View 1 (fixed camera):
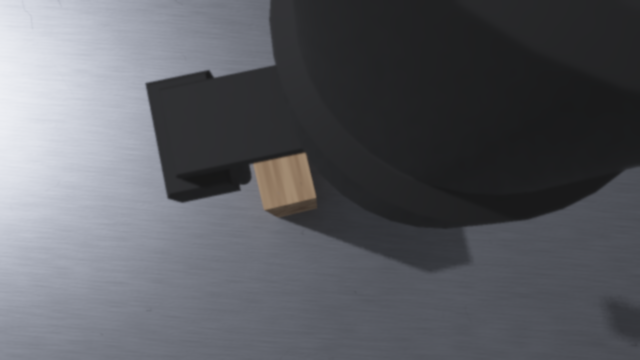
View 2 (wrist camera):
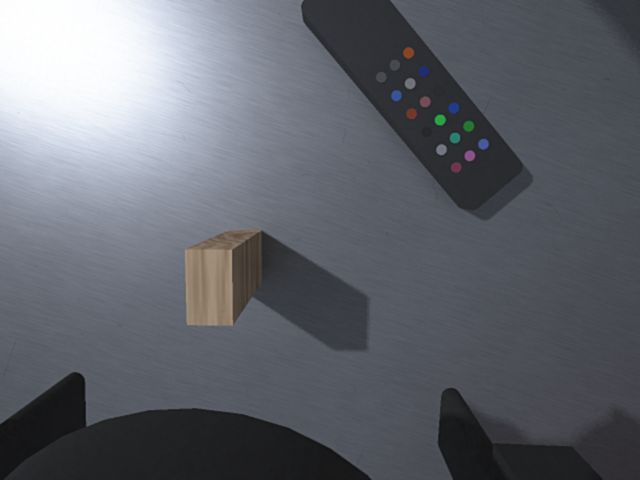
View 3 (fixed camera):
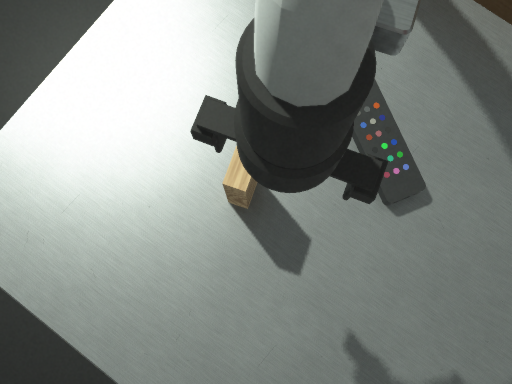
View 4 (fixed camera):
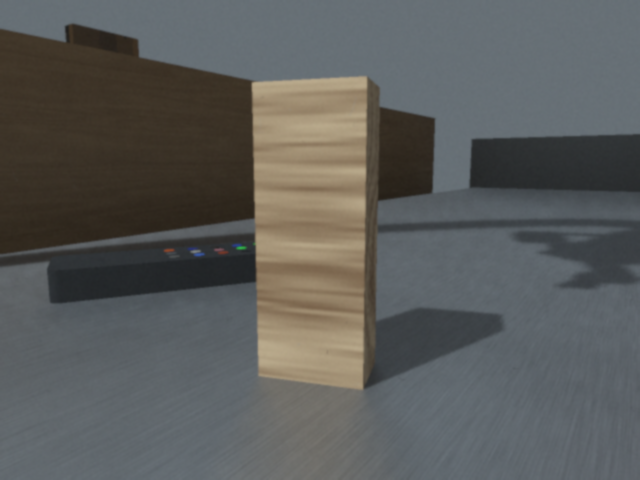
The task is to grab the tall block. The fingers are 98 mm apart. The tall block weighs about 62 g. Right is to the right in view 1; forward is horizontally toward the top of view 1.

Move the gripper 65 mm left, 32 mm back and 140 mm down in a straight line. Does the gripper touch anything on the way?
No.
